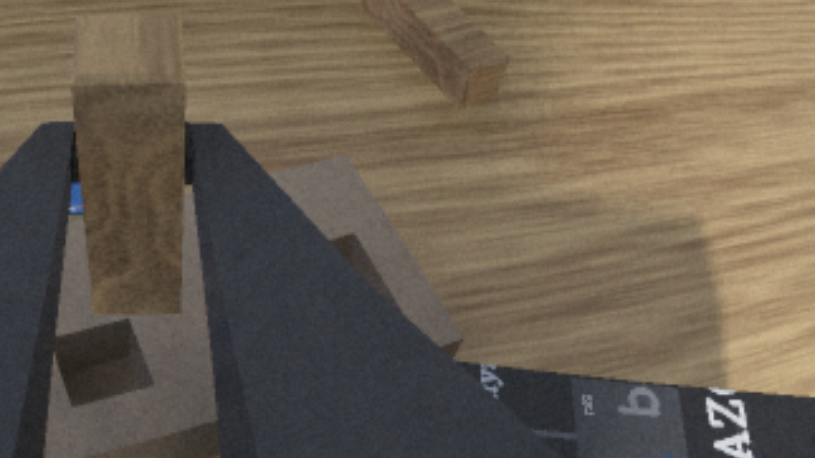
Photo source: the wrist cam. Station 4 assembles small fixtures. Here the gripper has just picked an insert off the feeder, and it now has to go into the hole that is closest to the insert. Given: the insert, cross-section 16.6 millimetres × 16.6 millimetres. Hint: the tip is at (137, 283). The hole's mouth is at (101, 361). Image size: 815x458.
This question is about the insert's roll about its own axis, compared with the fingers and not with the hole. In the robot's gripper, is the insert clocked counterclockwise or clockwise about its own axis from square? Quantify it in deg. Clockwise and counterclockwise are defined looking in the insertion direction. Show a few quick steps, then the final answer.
Across its tip, its midline runs from (100, 284) to (173, 282)
Square in the fingers, that would run from (100, 284) to (173, 282)
So it's rolled about 0°
Answer: 0°
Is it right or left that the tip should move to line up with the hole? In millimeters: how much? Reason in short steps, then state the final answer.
Tip at (137, 283), hole at (101, 361)
Gap along the axis ≈ 23.4 mm
Pushed straight in, it lands at (136, 348)
Its miss has a component of 35.5 px right
Scale that way ≈ 4.65 px/mm
Offset = 35.5 / 4.65 = 7.6 mm
Answer: left, 7.6 mm
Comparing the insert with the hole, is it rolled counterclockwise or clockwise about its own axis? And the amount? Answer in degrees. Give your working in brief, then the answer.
Across its tip, its midline runs from (100, 284) to (173, 282)
Matched to the hole, that would run from (102, 293) to (171, 274)
So it's rolled about 18° clockwise
Answer: clockwise, 18°
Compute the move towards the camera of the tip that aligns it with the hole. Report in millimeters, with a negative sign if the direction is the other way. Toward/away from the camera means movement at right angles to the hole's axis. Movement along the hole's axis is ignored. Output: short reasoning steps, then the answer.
Tip at (137, 283), hole at (101, 361)
Gap along the axis ≈ 23.4 mm
Pushed straight in, it lands at (136, 348)
Its miss has a component of 12.9 px farther from the camera
Scale that way ≈ 3.89 px/mm
Offset = 12.9 / 3.89 = 3.3 mm
Answer: 3.3
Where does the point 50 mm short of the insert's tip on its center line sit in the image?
(130, 91)
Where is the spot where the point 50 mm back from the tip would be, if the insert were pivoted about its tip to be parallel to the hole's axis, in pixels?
(139, 91)
